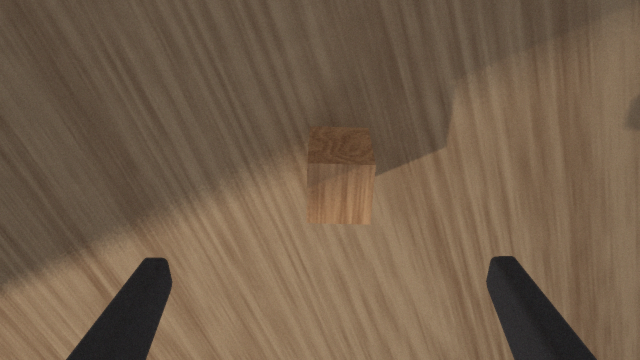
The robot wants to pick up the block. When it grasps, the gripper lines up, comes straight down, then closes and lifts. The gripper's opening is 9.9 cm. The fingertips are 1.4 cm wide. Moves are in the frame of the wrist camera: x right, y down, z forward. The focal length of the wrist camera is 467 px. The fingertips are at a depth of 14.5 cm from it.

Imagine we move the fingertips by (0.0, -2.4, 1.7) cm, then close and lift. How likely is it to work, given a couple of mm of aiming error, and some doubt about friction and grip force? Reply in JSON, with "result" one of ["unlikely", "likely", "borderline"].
{"result": "borderline"}
